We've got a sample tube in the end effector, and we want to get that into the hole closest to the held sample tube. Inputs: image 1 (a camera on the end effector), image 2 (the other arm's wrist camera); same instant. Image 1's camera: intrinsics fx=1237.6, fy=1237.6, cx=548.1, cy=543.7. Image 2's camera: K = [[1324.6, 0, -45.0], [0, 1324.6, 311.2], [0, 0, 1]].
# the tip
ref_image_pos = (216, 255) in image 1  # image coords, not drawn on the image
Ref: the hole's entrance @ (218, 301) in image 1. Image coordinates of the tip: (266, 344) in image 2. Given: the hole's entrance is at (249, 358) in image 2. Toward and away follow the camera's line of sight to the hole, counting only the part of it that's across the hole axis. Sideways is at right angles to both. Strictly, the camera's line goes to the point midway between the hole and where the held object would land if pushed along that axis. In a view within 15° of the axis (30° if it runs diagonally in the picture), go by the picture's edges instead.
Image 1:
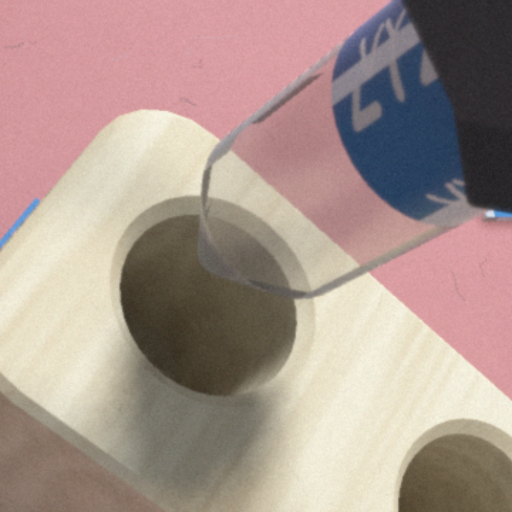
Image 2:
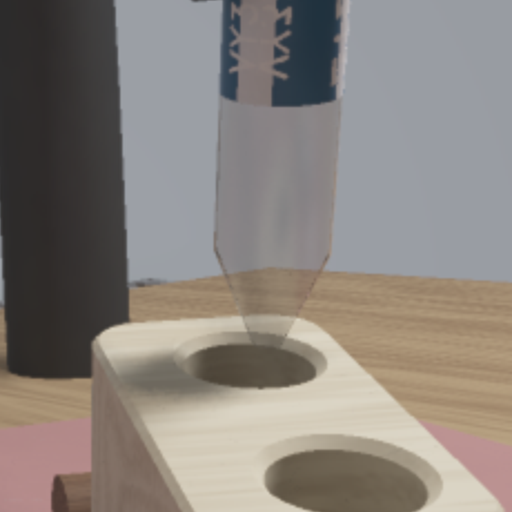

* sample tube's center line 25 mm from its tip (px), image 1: (304, 198)
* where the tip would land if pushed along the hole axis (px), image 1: (213, 258)
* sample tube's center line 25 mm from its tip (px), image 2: (273, 225)
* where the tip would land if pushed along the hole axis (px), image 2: (266, 350)
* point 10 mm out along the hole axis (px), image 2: (252, 311)
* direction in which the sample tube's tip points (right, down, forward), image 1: [-0.63, 0.10, 0.77]
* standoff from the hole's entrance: 1.2 mm
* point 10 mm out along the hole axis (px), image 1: (249, 279)

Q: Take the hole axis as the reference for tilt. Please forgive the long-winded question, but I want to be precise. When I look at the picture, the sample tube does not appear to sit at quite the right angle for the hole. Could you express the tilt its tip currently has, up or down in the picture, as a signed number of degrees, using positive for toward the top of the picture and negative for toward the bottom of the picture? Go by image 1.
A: +2.3°
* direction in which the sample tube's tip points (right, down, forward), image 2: [0.04, 0.92, 0.38]

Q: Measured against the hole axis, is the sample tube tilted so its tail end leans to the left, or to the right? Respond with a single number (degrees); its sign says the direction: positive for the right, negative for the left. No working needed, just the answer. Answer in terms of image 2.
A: -0.1
